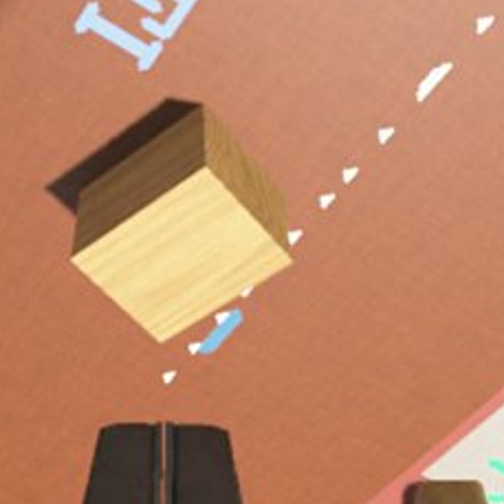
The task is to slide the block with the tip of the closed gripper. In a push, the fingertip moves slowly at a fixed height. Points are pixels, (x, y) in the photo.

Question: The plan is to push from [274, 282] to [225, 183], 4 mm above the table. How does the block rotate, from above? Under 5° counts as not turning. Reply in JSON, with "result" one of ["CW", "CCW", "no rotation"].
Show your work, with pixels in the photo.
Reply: In the photo, it goes mostly up.
The center of mass is at [181, 225]. Projected to the push's height, it's at [181, 203].
The push's line passes right of the center of mass.
Pushing up, right of the center of mass, turns it counterclockwise.
Answer: {"result": "CCW"}
